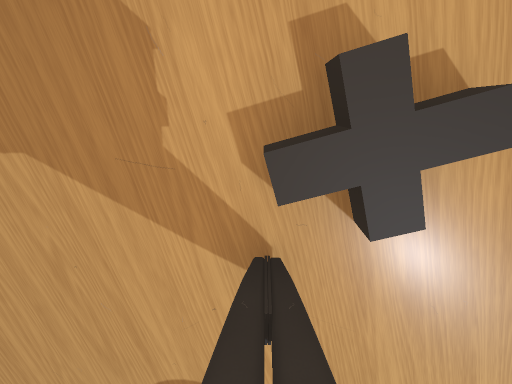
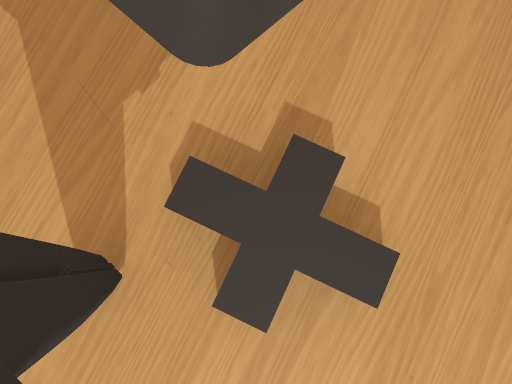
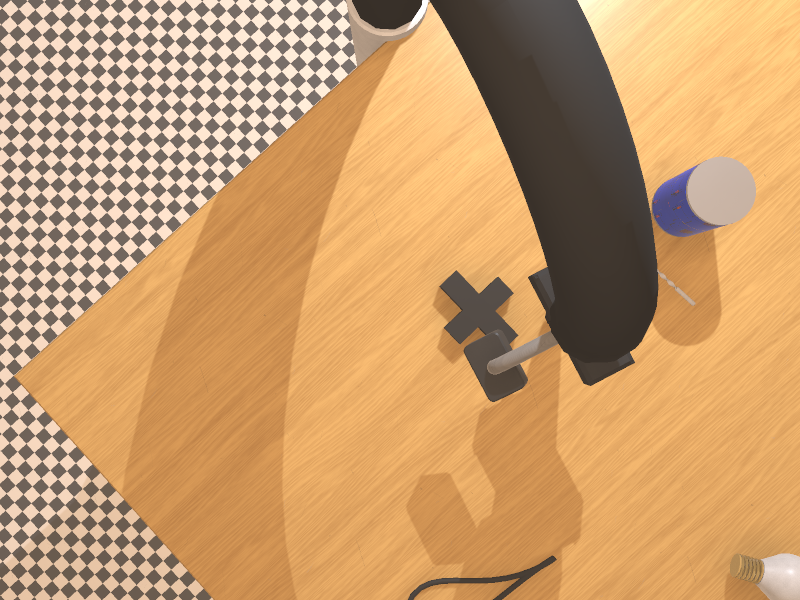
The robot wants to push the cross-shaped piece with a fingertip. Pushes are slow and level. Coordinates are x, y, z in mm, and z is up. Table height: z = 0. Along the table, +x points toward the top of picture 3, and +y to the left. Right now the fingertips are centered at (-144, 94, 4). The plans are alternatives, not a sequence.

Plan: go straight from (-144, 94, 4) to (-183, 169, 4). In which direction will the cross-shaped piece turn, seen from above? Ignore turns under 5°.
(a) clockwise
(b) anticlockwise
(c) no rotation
a

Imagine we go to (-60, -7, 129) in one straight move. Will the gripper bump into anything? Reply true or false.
false

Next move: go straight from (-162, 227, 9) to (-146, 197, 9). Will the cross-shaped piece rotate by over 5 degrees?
No.

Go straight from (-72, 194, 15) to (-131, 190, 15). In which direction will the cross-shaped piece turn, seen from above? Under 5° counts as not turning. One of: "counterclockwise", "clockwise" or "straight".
counterclockwise

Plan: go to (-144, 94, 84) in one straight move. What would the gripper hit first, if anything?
Nothing

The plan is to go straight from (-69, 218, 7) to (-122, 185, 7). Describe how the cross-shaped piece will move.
It slides along with almost no turn.
